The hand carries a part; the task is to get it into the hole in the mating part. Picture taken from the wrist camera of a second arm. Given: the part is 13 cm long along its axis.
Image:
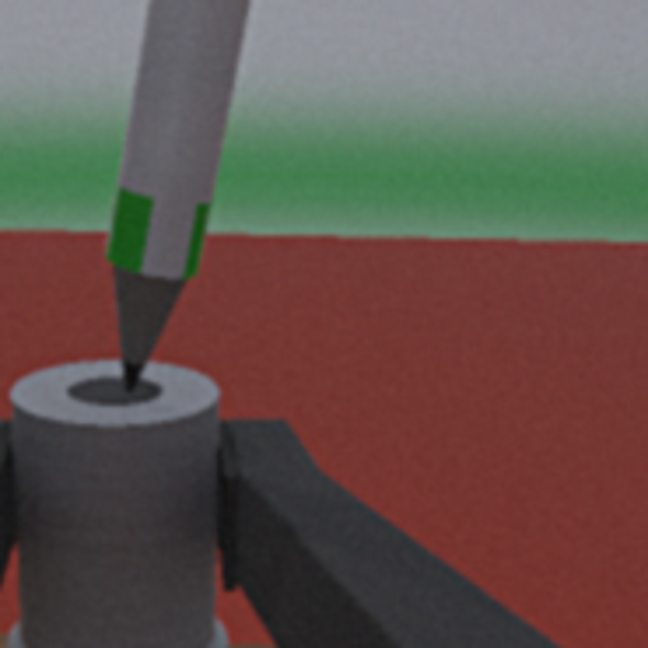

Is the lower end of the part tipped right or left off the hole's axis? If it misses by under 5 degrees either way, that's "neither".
Left
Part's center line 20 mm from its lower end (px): [158, 226]
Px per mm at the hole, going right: 8.4
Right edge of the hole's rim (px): [163, 390]
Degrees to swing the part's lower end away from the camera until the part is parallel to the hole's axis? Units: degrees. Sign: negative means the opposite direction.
0
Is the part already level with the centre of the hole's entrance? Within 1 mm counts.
Yes
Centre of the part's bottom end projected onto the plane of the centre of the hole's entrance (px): [128, 392]
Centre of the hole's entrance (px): [115, 390]
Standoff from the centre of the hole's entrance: 0.2 mm
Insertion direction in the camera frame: [0.00, 0.95, 0.31]
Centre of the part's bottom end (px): [128, 390]
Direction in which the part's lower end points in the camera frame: [-0.18, 0.94, 0.30]
